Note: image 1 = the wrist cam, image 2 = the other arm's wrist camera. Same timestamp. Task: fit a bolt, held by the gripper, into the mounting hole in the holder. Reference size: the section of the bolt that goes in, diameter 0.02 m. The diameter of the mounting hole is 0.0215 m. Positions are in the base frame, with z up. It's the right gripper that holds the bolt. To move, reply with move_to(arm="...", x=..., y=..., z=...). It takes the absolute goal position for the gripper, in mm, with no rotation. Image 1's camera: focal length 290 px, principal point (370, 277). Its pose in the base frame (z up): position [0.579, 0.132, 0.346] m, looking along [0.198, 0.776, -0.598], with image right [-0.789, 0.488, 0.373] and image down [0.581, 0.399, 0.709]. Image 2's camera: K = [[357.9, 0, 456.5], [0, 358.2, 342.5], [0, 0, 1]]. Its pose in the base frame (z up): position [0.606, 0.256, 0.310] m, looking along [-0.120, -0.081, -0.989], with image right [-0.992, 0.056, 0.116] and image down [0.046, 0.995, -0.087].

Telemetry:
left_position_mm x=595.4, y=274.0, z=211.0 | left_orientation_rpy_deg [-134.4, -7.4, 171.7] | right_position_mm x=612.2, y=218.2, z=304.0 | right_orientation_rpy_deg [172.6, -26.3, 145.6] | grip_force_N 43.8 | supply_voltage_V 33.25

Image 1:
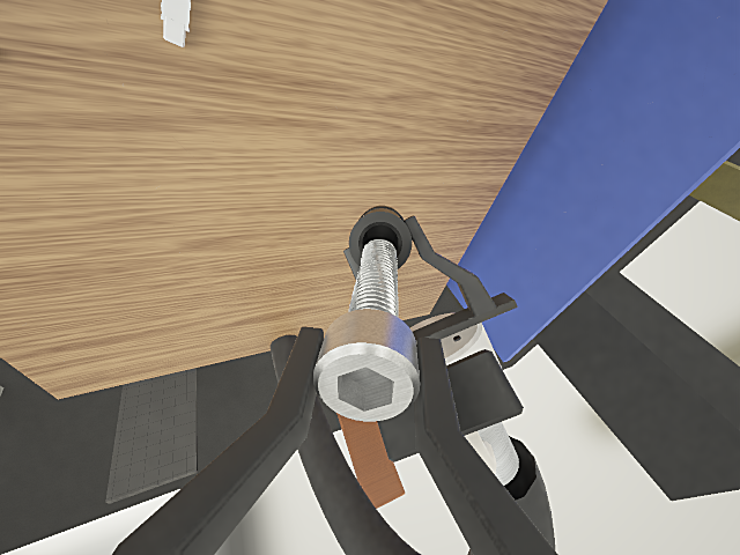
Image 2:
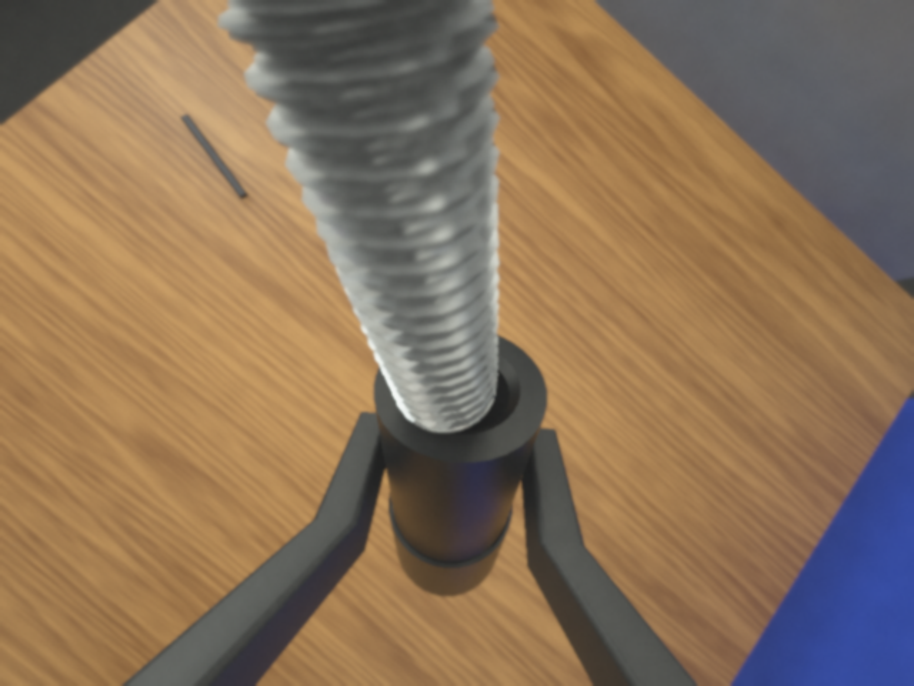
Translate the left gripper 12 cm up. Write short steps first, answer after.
Now at x=595.4, y=274.0, z=211.0
Move by x=0.0, y=0.0, z=120.0
x: 595.4 + 0.0 = 595.4
y: 274.0 + 0.0 = 274.0
z: 211.0 + 120.0 = 331.0
Answer: move_to(arm="left", x=595.4, y=274.0, z=331.0)
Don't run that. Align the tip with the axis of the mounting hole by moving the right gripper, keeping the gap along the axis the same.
move_to(arm="right", x=608.7, y=215.0, z=301.2)
